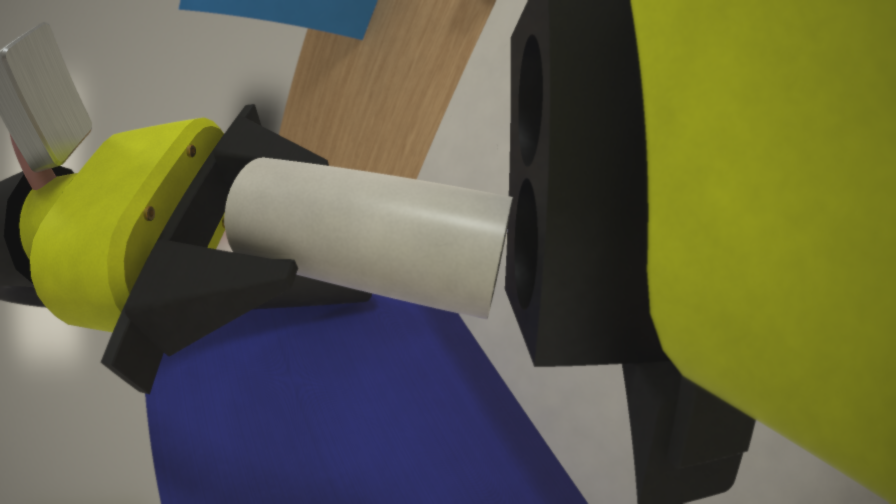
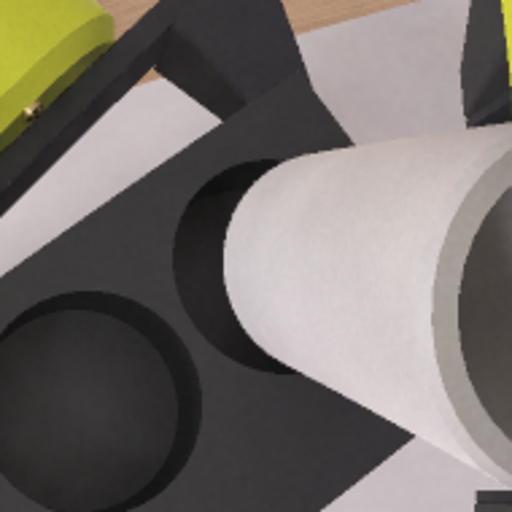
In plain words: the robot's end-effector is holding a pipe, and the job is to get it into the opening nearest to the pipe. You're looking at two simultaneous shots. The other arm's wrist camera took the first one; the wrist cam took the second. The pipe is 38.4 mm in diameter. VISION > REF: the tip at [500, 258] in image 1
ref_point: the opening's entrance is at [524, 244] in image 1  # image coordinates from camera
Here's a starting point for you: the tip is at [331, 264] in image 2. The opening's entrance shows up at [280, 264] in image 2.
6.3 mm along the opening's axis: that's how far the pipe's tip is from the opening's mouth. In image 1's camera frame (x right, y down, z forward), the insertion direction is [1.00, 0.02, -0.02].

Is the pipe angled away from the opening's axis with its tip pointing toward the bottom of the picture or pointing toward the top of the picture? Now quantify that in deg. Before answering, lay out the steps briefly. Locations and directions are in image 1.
Tip at [500, 258]
50 mm back along its center line: [350, 227]
If it were straight, that would be at [340, 256]
The difference has a component of 28.6 px toward the top of the picture
At about 3.1 px/mm, that's 28.6 / 3.1 = 9.2 mm
Its rear end leans asin(9.2 / 50) = 11° that way, so its tip points toward the bottom of the picture
Answer: Down, 11 degrees

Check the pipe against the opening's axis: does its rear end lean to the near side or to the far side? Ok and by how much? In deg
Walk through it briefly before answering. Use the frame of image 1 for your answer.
If it were straight, the pipe would be seen about 83° from end-on
It's seen about 91° from end-on
Its rear end leans 91 - 83 = 8° to the far side, so its tip points to the near side
Answer: Far side, 8 degrees

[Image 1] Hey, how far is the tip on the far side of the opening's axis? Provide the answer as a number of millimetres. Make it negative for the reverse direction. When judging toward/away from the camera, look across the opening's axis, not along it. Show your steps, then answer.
Image 1: tip at [500, 258], opening at [524, 244]
Image 2: tip at [331, 264], opening at [280, 264]
Let g be the gap along the axis, d the offset away from image 1's camera, and s the offset downward in image 1
s ≈ 4.5 mm
In image 1 it looks 7.3 mm out along the axis: 0.98 g + 0.17 d = 7.3
In image 2 it looks 4.7 mm across the axis (down is positive): 0.97 d - 0.26 s = 4.7
Solving: g = 6.4 mm, d = 6.1 mm
Answer: 6.1
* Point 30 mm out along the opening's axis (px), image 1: [422, 242]
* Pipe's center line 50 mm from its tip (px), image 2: [444, 283]
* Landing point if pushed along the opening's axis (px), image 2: [320, 270]
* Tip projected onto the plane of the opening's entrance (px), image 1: [520, 258]
